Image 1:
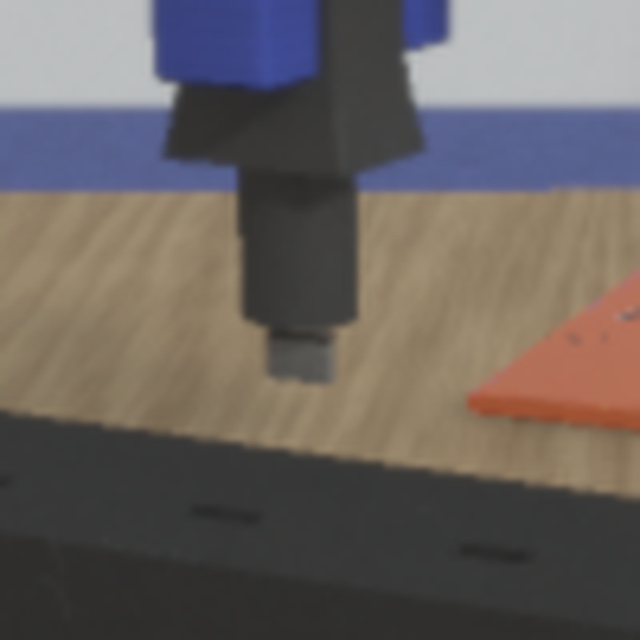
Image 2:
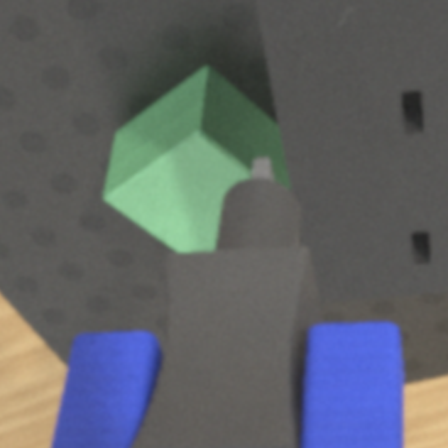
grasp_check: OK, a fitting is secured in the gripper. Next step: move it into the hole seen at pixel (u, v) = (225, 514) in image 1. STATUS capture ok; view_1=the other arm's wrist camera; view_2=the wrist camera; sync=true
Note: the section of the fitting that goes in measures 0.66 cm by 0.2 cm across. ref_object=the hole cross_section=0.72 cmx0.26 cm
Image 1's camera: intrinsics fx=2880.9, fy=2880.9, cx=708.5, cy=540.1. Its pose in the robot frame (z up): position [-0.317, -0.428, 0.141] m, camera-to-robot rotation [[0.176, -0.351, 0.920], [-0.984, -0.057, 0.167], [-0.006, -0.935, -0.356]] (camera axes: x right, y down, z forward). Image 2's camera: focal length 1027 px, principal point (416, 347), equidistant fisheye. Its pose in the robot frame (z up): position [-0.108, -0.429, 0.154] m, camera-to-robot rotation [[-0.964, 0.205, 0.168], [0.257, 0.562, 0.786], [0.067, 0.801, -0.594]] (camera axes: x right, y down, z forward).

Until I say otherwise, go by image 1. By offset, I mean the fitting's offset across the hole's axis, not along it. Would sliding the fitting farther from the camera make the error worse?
Yes

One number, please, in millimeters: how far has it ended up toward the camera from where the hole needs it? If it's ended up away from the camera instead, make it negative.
-17.8 mm

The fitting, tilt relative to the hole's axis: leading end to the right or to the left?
Left

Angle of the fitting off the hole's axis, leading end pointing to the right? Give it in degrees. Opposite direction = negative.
-2

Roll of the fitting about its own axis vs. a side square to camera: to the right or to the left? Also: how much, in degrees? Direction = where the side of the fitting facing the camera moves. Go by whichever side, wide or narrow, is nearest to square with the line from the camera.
Can't tell exactly from this view: somewhere between 38° left and 4° right. I'd look again from closer, or from another side.

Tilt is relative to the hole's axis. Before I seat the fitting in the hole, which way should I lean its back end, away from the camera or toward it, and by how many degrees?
Toward the camera, by 3 degrees.

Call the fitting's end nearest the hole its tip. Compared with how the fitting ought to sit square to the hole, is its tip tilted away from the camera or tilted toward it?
Toward it
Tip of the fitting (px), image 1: (301, 379)
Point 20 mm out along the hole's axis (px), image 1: (209, 293)
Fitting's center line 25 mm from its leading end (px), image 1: (294, 110)
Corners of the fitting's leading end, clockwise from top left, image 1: (265, 378), (276, 373), (338, 381), (327, 386)
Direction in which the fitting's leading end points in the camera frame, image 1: [-0.02, 0.95, 0.31]
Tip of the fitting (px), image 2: (265, 176)
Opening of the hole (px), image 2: (412, 112)
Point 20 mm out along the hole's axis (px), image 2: (424, 225)
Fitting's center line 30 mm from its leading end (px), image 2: (242, 371)
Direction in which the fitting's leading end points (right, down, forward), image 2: [-0.01, -0.80, 0.60]
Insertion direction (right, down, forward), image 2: [-0.07, -0.80, 0.59]
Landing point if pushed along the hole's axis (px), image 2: (267, 143)
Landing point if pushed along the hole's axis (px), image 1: (305, 444)

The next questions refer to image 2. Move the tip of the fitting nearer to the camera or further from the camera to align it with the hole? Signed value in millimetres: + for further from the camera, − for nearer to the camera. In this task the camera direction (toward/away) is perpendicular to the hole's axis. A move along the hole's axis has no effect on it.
-4.5

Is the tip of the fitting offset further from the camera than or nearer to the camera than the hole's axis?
Further
